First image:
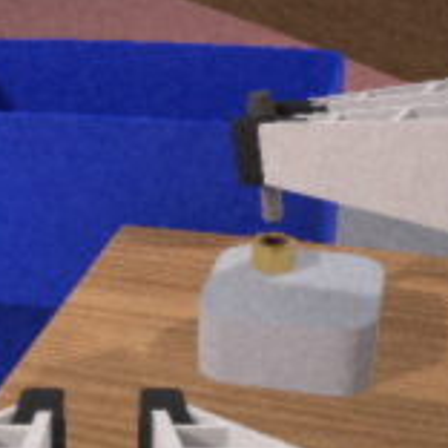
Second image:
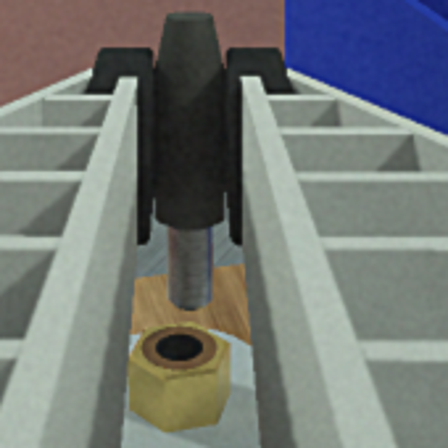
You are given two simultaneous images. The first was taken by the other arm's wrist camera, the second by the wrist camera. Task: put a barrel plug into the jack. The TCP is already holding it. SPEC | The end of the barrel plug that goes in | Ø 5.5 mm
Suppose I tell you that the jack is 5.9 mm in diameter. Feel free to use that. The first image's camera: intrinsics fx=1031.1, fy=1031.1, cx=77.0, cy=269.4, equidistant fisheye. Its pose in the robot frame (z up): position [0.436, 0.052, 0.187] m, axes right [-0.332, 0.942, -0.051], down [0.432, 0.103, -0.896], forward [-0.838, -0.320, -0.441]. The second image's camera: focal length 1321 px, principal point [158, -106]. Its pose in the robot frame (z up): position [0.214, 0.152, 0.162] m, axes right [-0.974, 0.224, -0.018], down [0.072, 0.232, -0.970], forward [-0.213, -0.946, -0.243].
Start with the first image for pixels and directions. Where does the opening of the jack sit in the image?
[273, 240]

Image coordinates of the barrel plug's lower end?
[273, 220]

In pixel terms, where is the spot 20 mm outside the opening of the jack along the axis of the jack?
[275, 172]

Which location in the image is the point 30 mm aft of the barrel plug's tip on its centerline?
[261, 113]

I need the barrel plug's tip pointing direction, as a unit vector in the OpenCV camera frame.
[0.17, 0.92, 0.35]

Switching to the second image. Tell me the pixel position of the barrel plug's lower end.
[190, 304]

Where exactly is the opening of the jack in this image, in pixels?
[179, 347]

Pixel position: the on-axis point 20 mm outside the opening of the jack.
[176, 197]

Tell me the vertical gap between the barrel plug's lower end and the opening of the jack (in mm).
5.4 mm

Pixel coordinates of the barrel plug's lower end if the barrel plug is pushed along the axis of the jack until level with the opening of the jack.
[190, 344]

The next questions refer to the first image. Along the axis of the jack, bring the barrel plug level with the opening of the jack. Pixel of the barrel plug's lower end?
[273, 238]

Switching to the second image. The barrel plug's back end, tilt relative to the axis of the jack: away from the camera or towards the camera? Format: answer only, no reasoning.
away

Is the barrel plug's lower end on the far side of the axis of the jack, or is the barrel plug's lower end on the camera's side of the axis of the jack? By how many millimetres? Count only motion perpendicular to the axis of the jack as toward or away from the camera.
far side, 0.7 mm

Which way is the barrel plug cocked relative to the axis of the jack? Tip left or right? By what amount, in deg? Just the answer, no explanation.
left, 1°
